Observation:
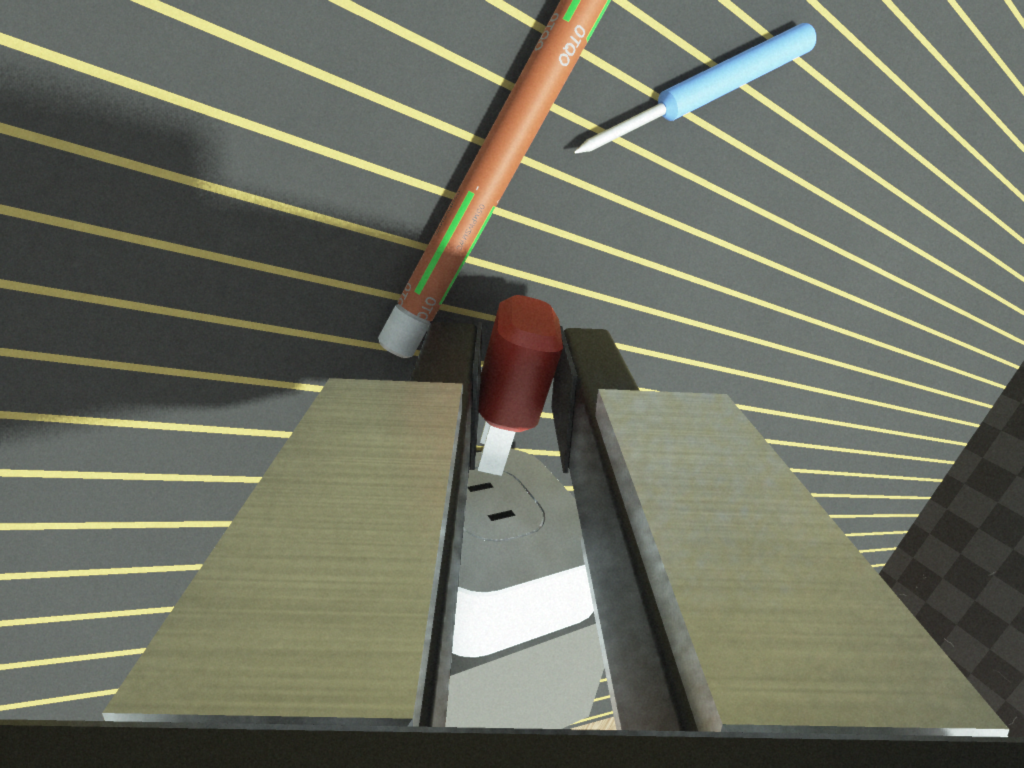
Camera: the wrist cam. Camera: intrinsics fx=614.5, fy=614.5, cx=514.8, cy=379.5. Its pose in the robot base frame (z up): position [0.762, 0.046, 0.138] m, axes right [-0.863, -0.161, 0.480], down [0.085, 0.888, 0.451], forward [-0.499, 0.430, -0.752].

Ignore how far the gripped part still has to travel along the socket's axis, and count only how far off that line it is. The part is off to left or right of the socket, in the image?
Left
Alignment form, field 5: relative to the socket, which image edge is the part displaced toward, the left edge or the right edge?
Left edge
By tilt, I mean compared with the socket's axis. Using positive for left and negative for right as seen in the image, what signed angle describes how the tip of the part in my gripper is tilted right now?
6°
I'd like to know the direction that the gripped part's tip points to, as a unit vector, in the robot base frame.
[0.07, 0.99, -0.07]
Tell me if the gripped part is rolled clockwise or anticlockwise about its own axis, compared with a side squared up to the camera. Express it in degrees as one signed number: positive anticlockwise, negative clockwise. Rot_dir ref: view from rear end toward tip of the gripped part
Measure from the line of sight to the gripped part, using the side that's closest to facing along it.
+8
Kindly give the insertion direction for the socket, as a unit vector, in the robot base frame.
[-0.01, 1.00, 0.00]
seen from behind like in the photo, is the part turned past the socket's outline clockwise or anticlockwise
clockwise
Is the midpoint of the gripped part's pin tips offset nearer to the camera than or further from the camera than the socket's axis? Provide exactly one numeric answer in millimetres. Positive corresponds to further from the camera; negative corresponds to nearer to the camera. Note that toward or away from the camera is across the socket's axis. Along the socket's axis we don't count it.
+3.0
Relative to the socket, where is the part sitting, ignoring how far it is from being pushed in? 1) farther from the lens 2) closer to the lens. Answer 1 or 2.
1
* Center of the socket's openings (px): (490, 500)
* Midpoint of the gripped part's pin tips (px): (490, 458)
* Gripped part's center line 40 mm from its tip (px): (530, 322)
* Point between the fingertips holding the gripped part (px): (517, 365)
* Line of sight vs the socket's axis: 53°
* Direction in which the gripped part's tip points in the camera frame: [-0.25, 0.86, 0.45]
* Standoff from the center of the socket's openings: 11.4 mm
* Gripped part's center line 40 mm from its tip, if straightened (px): (513, 317)
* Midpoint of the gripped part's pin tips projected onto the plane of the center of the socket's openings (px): (484, 492)
